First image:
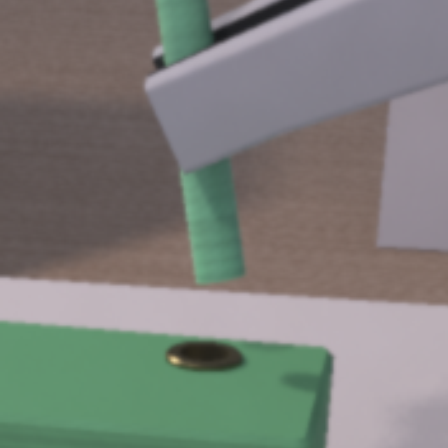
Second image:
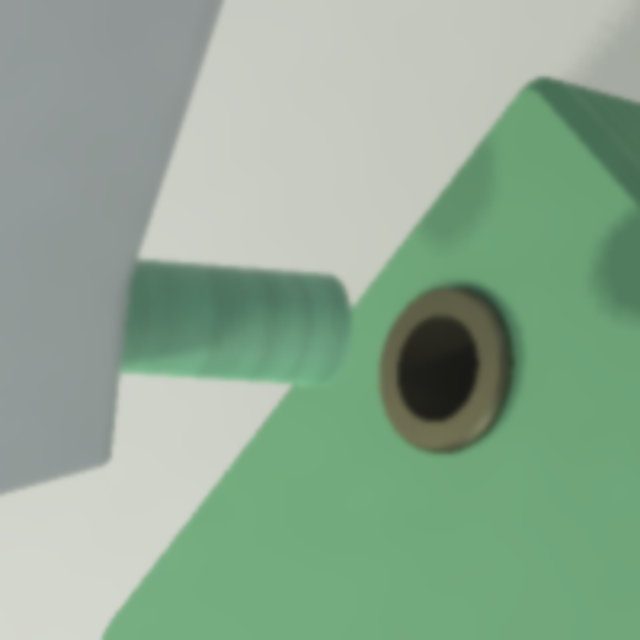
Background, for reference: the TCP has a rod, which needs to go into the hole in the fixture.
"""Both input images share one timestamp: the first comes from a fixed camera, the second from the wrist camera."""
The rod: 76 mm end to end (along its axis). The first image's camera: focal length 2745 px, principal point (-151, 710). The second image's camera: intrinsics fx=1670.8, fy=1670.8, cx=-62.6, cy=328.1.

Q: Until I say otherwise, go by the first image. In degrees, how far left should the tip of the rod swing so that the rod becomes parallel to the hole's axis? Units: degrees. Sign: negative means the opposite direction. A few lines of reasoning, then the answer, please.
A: Tip at (221, 278)
30 mm back along its center line: (197, 111)
If it were straight, that would be at (232, 114)
The difference has a component of 34.7 px left
At about 5.69 px/mm, that's 34.7 / 5.69 = 6.1 mm
Its tail end leans asin(6.1 / 30) = 12° that way, so its tip points right
So: 12

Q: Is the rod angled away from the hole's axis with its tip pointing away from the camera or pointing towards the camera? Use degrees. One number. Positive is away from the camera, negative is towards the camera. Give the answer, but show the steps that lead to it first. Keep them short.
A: If it were straight, the rod would be seen about 72° from end-on
It's seen about 83° from end-on
Its tail end leans 83 - 72 = 11° away from the camera, so its tip points towards the camera
So: -11

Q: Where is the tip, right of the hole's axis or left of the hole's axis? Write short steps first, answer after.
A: Tip at (221, 278), hole at (204, 352)
Gap along the axis ≈ 14.3 mm
Pushed straight in, it lands at (216, 353)
Its miss has a component of 11.9 px right
Scale that way ≈ 5.49 px/mm
Offset = 11.9 / 5.49 = 2.2 mm
So: right
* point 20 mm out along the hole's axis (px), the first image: (211, 246)
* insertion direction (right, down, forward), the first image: [0.00, 0.89, 0.45]
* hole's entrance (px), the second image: (436, 368)
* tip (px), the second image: (324, 329)
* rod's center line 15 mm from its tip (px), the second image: (148, 317)
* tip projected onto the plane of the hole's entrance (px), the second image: (451, 350)

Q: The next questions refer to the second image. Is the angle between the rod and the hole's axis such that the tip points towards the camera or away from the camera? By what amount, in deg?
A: towards, 15°

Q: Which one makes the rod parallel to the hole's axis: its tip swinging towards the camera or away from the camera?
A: away
